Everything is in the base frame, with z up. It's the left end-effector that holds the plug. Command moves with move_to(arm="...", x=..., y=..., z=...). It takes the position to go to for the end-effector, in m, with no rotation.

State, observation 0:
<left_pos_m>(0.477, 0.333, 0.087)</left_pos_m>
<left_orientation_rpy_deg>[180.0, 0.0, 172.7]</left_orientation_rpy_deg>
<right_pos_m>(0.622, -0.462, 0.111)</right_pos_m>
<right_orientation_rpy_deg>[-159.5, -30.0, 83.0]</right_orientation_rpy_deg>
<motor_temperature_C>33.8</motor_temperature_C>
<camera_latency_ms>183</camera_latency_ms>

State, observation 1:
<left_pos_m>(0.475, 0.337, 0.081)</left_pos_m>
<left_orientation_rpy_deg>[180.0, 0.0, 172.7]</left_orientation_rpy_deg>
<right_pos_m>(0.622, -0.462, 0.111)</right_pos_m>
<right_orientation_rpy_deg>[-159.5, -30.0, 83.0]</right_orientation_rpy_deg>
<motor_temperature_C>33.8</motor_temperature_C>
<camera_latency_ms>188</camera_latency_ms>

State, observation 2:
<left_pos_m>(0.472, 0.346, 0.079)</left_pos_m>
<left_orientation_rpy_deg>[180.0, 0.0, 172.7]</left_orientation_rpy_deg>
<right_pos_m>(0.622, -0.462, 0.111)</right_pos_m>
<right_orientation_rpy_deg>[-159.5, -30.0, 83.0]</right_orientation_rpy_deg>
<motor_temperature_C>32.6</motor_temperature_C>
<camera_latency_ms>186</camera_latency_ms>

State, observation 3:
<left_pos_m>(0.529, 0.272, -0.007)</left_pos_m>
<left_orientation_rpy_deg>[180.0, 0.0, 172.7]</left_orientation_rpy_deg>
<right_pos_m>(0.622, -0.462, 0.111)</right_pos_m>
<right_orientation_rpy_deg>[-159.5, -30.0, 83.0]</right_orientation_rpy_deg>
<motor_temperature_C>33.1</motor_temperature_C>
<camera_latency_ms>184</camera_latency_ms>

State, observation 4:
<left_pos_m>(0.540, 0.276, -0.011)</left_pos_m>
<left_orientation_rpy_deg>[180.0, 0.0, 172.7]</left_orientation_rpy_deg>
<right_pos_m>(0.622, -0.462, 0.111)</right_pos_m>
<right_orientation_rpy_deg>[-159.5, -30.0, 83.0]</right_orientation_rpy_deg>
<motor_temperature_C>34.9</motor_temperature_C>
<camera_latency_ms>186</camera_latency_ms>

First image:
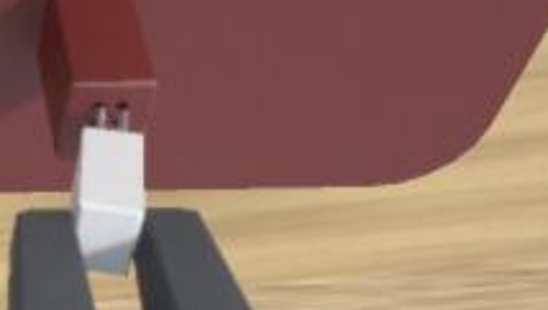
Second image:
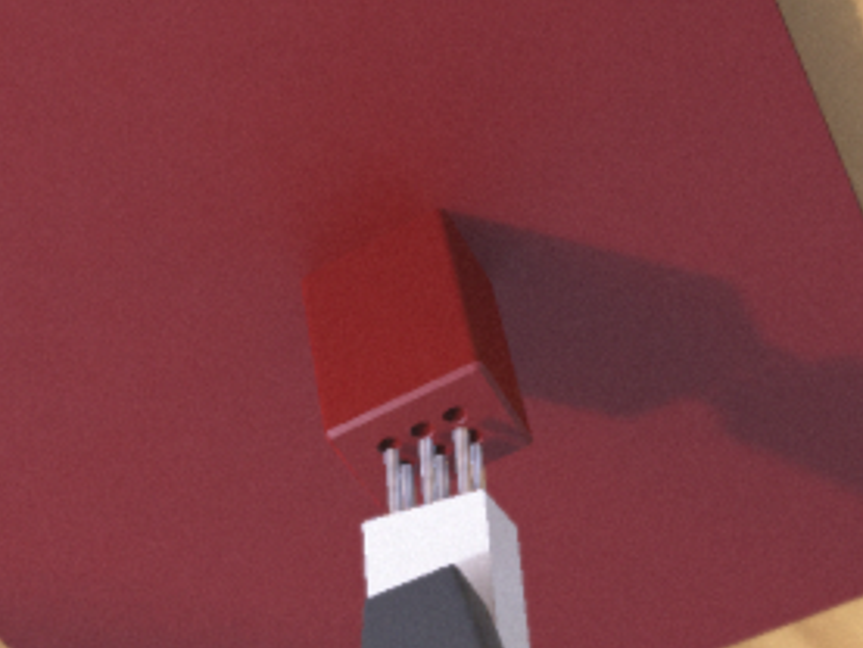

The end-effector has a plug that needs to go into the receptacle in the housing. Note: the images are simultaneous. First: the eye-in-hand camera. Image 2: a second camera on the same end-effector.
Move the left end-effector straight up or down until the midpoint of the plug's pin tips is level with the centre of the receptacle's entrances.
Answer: move_to(arm="left", x=0.540, y=0.276, z=-0.012)
